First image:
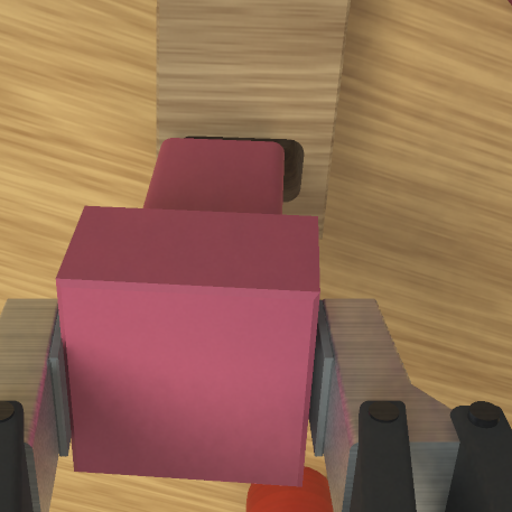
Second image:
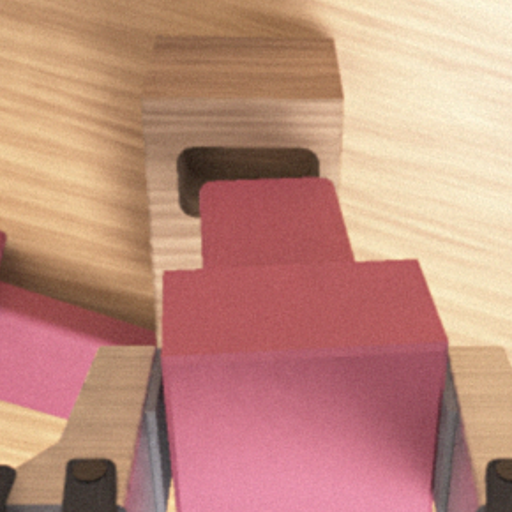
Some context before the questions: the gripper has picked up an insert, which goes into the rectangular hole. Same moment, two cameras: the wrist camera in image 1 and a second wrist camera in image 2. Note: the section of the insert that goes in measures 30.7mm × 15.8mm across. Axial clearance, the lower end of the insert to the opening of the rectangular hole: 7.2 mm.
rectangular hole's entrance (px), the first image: (238, 169)
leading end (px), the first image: (221, 169)
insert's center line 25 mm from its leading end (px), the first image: (214, 216)
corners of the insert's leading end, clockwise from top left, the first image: (160, 137), (285, 142), (281, 200), (161, 195)
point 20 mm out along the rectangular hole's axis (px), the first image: (239, 206)
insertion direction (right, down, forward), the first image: [0.03, -0.58, 0.81]
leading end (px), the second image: (267, 211)
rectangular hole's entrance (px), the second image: (248, 183)
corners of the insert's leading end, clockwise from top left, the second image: (198, 182), (335, 176), (334, 239), (202, 244)
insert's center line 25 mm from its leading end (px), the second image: (276, 265)
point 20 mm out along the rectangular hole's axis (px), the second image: (247, 223)
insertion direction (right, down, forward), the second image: [-0.03, -0.58, 0.81]
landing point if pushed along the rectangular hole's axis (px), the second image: (267, 197)
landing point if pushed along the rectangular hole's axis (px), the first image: (221, 156)

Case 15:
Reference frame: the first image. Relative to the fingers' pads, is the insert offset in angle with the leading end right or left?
right

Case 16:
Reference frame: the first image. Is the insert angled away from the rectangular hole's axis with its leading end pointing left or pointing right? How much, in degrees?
4 degrees right

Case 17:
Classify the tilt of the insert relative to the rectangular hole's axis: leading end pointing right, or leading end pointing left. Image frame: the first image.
right

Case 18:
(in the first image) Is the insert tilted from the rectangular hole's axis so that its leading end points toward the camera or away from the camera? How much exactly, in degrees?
0 degrees

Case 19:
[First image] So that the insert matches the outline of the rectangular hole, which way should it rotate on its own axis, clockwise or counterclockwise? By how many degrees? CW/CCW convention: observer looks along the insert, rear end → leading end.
1 degree clockwise

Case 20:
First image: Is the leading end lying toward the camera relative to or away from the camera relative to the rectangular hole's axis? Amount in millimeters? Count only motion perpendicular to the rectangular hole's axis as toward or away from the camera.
3.7 mm toward

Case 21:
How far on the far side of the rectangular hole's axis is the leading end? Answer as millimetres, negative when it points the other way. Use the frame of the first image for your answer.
-3.7
